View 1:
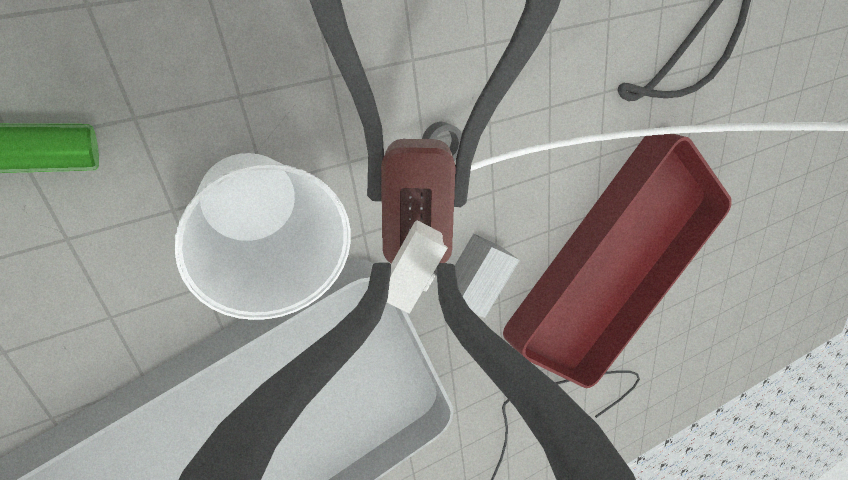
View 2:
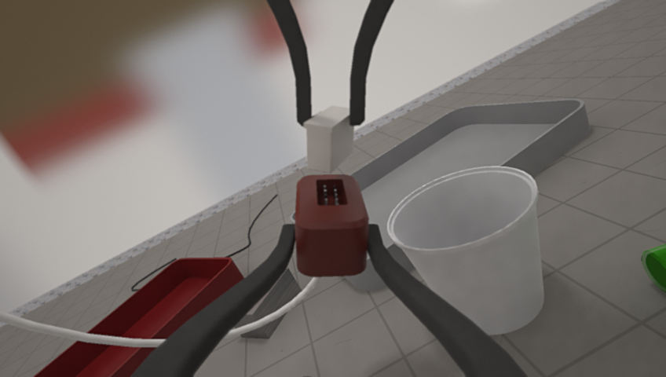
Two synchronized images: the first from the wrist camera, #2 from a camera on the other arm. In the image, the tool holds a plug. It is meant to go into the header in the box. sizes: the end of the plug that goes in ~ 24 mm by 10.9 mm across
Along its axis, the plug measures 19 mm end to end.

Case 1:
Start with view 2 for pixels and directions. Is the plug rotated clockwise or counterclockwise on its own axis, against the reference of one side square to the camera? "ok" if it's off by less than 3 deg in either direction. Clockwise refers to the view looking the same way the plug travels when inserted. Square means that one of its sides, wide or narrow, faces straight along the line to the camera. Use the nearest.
Clockwise
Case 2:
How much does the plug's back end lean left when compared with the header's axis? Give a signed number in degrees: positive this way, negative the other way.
-1
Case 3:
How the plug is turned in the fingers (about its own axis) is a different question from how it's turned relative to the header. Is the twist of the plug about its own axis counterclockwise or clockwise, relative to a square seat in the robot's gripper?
Clockwise
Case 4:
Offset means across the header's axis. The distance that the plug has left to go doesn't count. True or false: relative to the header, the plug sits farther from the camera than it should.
True
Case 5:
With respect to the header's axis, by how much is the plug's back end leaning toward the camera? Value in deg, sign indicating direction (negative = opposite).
+4
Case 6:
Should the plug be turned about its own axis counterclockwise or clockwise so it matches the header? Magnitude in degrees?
27 deg counterclockwise
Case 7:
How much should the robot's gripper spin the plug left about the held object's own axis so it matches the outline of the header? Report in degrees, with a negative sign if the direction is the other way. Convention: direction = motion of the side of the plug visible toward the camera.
-27
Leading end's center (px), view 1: [413, 255]
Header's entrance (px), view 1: [415, 220]
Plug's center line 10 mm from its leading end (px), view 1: [413, 264]
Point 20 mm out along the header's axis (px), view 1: [415, 239]
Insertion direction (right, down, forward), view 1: [-0.01, -0.35, 0.94]
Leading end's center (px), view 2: [331, 159]
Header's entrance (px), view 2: [330, 191]
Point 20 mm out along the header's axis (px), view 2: [331, 143]
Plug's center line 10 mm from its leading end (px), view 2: [331, 137]
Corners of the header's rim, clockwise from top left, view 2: [315, 179], [342, 178], [348, 204], [317, 205]
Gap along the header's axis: 10 mm
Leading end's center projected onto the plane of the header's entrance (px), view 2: [330, 181]
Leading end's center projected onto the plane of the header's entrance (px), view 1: [413, 245]
